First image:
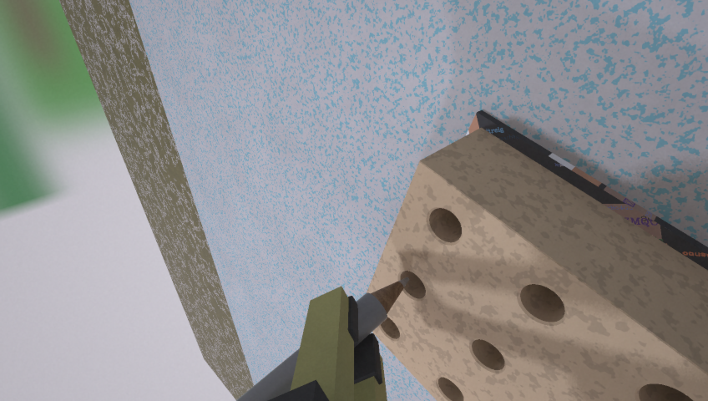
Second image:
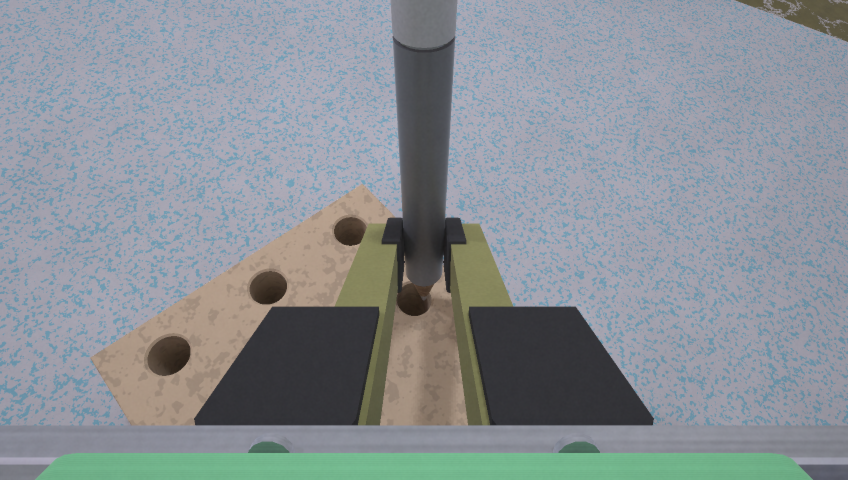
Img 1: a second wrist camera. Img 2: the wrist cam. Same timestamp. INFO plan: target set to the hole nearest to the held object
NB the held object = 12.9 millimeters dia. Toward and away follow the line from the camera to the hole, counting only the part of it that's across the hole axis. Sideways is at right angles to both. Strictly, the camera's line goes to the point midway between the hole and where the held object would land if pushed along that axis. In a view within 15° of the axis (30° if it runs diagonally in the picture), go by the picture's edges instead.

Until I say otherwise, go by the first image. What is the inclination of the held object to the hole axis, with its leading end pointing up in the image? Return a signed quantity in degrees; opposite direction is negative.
1

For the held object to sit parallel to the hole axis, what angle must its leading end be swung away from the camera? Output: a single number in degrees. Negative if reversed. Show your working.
If it were straight, the held object would be seen about 54° from end-on
It's seen about 65° from end-on
Its rear end leans 65 - 54 = 11° away from the camera, so its leading end points towards the camera
So: 11

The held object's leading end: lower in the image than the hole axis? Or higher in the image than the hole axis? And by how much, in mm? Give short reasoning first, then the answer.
Leading end at (408, 278), hole at (411, 285)
Gap along the axis ≈ 0.3 mm
Pushed straight in, it lands at (408, 278)
Its miss has a component of 7.7 px up in the image
Scale that way ≈ 2.42 px/mm
Offset = 7.7 / 2.42 = 3.2 mm
So: 3.2 mm higher

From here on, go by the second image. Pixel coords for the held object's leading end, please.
(423, 298)

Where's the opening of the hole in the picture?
(414, 298)

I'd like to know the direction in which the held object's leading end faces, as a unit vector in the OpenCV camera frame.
[0.00, 0.63, 0.78]

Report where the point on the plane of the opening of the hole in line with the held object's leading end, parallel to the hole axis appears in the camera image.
(423, 299)
